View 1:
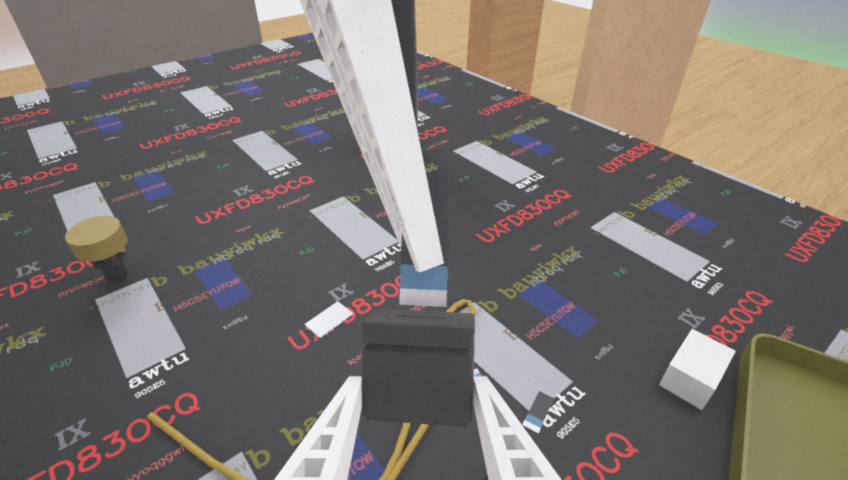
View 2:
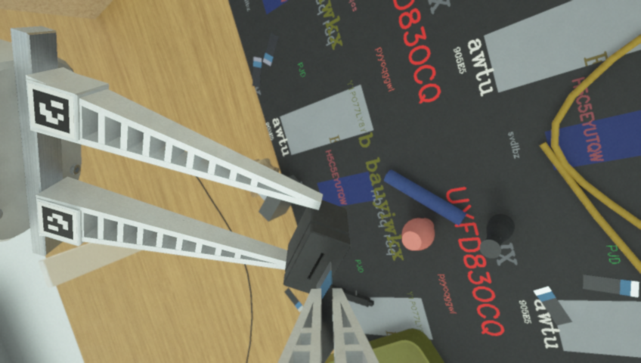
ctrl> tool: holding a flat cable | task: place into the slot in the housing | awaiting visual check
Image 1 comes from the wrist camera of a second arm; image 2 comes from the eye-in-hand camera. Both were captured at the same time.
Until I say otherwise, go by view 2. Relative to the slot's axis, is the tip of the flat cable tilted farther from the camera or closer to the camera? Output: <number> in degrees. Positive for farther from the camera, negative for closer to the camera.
-1.1
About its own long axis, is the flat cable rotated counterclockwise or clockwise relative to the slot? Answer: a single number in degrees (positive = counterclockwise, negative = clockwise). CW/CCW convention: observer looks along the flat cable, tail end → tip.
0.5
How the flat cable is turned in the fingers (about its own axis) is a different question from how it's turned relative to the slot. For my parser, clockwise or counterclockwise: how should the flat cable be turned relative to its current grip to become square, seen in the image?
counterclockwise
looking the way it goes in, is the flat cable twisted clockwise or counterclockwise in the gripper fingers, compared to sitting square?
clockwise
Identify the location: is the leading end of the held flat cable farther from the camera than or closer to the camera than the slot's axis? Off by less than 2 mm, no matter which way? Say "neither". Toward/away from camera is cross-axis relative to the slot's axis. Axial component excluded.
neither
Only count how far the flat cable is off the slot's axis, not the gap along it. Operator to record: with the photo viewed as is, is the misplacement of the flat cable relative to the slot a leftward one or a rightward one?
Rightward
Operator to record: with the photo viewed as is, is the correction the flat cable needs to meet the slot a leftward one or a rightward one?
Leftward
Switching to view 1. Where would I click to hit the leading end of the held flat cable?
[422, 305]
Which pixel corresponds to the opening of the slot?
[420, 317]
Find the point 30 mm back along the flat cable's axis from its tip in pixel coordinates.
[426, 184]
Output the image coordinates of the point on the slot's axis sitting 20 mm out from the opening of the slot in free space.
[422, 234]
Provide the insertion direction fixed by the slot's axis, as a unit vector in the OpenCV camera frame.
[-0.02, 1.00, 0.06]
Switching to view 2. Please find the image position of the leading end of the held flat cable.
[323, 273]
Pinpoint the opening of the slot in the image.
[315, 266]
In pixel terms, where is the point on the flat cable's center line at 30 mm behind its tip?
[325, 354]
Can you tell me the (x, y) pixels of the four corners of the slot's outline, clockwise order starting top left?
[321, 253], [324, 254], [310, 279], [307, 278]
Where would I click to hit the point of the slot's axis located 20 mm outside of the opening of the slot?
[314, 313]
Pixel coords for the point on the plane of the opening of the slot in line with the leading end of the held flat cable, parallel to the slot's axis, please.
[323, 269]
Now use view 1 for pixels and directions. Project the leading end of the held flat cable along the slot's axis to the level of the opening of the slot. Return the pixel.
[422, 314]
